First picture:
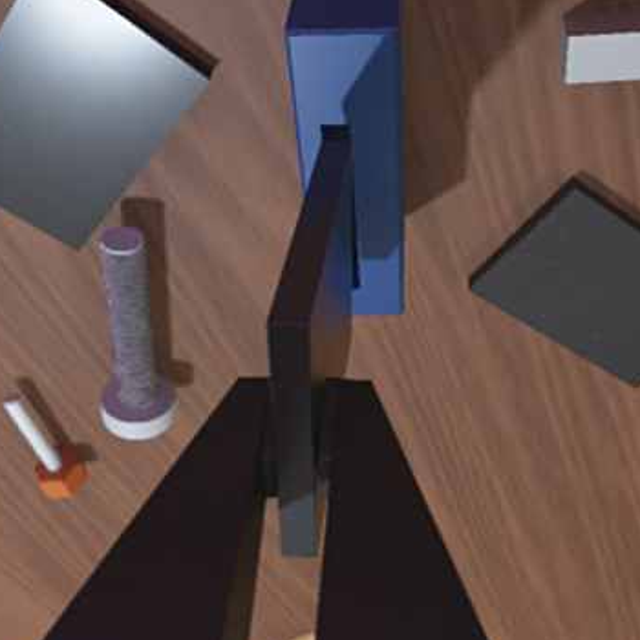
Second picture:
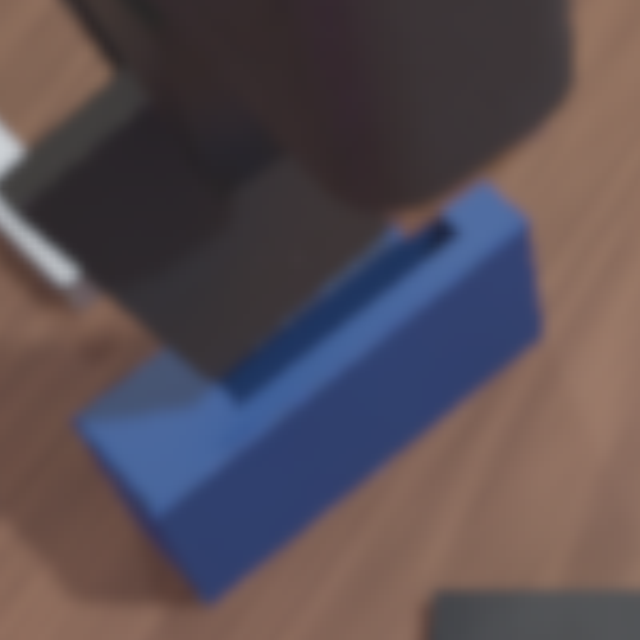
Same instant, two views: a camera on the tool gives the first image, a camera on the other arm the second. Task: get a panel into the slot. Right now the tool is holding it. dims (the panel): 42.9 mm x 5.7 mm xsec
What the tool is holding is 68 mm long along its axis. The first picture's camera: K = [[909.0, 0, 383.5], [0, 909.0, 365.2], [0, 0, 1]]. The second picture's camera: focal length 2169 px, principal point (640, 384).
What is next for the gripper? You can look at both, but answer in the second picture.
Swing the panel's rear end 10 degrees right and 6 degrees to the far side, pivoting on its leading end. Twist it 2 degrees counterclockwise, as seen from its rear end. Shift the panel 2 mm right and 1 mm to the far side. Then slide it straight in.
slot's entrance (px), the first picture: (341, 213)
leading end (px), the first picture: (338, 241)
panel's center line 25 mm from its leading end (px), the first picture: (325, 302)
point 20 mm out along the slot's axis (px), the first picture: (336, 272)
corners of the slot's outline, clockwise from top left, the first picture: (319, 124), (349, 124), (360, 289), (334, 289)
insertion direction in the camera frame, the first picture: [0.02, -0.71, 0.70]
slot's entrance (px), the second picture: (339, 306)
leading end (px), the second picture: (313, 274)
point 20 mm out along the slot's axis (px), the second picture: (319, 241)
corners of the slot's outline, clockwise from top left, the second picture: (213, 381), (437, 208), (462, 233), (238, 408)
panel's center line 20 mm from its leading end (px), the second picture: (270, 226)
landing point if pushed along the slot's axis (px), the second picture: (327, 315)
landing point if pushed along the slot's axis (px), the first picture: (341, 204)
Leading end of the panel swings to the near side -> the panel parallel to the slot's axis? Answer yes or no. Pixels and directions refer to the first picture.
yes
